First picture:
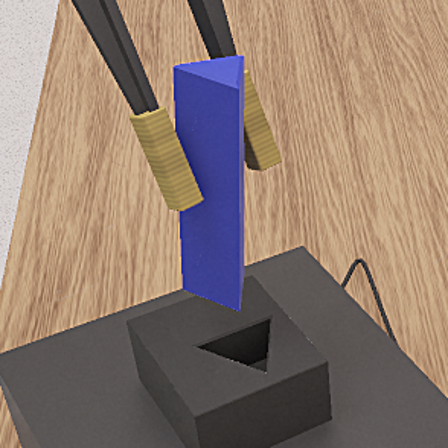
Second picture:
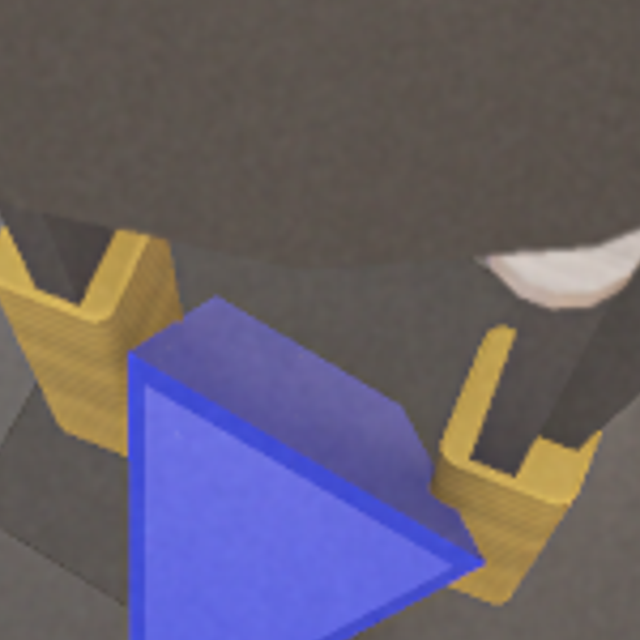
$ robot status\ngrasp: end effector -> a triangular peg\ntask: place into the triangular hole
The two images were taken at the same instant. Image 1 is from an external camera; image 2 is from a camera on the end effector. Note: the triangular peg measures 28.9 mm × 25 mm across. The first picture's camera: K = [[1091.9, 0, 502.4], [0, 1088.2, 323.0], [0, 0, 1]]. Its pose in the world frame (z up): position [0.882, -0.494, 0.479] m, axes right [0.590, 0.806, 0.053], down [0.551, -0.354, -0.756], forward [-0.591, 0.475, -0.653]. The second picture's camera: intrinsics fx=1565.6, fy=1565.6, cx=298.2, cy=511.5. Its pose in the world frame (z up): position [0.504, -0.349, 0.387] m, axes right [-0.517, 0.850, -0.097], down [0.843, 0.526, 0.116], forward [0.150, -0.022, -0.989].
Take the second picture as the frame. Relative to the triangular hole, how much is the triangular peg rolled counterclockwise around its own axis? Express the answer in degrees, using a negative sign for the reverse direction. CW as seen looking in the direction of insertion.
+0.4
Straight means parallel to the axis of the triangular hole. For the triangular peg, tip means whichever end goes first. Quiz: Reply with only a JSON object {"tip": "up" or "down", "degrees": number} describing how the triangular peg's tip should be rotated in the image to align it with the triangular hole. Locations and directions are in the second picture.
{"tip": "down", "degrees": 3.3}
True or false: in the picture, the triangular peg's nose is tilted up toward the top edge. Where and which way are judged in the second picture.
True
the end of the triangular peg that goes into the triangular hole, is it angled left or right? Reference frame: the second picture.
left
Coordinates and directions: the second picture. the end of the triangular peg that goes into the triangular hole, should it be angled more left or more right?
right
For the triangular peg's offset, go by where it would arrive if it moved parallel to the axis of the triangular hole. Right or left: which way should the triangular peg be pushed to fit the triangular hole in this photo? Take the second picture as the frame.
It should be pushed to the left.
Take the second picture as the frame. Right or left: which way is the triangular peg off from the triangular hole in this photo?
It's off to the right.
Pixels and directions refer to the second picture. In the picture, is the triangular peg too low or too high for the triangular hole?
It's too high in the picture.
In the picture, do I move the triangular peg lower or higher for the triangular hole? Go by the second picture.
Move it lower in the picture.
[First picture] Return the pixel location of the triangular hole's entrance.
(244,343)
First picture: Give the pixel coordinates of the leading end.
(222,293)
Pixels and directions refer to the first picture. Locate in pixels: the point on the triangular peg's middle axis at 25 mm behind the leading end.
(221,245)
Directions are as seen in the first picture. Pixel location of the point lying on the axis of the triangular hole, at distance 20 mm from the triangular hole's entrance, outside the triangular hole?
(239,309)
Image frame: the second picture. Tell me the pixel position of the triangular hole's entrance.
(265,470)
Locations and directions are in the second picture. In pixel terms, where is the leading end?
(277,403)
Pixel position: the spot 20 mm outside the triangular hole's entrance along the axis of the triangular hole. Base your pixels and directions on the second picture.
(248,483)
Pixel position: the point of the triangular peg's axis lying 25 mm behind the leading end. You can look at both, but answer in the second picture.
(273,425)
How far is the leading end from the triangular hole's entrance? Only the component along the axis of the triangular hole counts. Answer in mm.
21.8 mm
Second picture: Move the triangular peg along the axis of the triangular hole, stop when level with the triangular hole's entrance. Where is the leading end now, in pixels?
(293,396)
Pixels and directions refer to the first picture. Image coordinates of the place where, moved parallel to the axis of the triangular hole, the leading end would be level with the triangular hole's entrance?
(228,330)
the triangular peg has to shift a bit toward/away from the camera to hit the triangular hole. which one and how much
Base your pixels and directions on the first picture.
toward, 10.2 mm
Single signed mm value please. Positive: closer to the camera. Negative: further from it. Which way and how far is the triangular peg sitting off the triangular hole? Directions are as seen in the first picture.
-10.2
